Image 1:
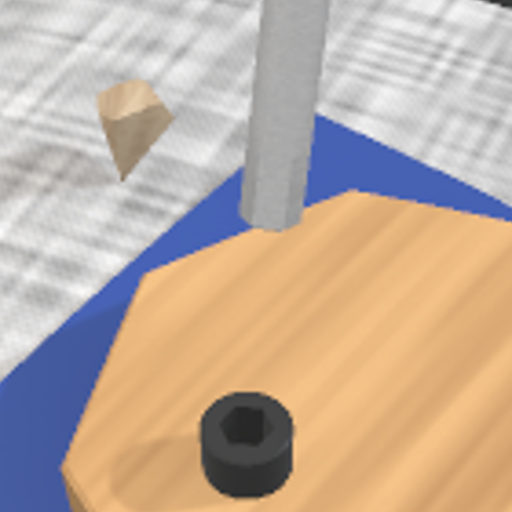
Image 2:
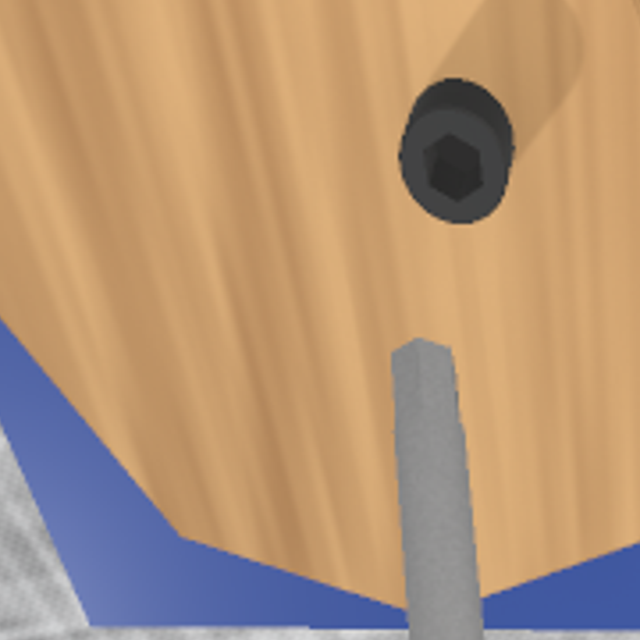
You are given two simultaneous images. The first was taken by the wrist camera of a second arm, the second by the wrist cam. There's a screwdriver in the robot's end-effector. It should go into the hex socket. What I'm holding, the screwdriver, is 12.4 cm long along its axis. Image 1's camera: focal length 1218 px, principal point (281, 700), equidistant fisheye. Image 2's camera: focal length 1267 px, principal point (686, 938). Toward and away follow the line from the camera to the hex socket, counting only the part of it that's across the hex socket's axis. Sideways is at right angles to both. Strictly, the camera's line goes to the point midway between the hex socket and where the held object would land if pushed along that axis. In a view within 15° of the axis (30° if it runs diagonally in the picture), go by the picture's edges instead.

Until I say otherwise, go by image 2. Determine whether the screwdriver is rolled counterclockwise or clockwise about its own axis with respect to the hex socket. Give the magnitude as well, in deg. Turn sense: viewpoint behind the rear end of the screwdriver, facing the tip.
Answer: counterclockwise, 1°
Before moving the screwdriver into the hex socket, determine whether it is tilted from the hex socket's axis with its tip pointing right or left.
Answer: left
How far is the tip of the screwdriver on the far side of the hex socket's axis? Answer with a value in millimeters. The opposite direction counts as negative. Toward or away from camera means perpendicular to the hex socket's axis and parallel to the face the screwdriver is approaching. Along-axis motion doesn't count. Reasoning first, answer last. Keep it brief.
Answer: Image 2: tip at (423, 359), hex socket at (453, 168)
Image 1: tip at (269, 221), hex socket at (246, 426)
Let g be the gap along the axis, d the offset away from image 2's camera, and s the offset to the right in image 2
s ≈ 2.3 mm
In image 2 it looks 19.1 mm out along the axis: 0.38 g + 0.93 d - 0.01 s = 19.1
In image 1 it looks 26.0 mm out along the axis: 0.6 g + 0.39 d + 0.7 s = 26.0
Solving: g = 37.2 mm, d = 5.4 mm
Answer: +5.4
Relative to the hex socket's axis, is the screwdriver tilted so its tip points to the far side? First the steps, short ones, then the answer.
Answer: Tip at (423, 359)
30 mm back along its center line: (442, 589)
If it were straight, that would be at (384, 512)
The difference has a component of 66.3 px to the far side
At about 8.04 px/mm, that's 66.3 / 8.04 = 8.2 mm
Its rear end leans asin(8.2 / 30) = 16° that way, so its tip points to the near side
Answer: no
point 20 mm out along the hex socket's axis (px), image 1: (244, 338)
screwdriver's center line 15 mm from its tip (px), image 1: (283, 110)
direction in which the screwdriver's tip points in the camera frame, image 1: [-0.11, 0.70, 0.70]
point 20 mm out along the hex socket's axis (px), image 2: (434, 237)
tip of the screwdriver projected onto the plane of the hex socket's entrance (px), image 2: (460, 216)
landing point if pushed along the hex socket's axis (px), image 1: (269, 401)
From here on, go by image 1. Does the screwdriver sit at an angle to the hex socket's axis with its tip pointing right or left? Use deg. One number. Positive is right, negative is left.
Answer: -6
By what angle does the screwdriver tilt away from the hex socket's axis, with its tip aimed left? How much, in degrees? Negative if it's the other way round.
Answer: +6
